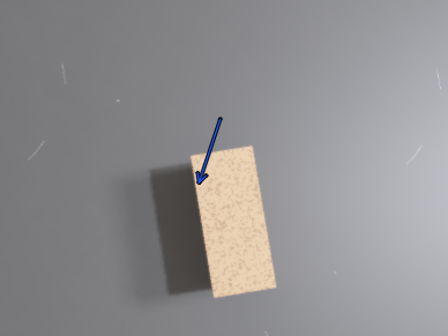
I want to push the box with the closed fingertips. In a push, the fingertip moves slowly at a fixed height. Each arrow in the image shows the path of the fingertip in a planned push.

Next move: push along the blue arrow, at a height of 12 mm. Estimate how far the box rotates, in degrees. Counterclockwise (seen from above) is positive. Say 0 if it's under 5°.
15
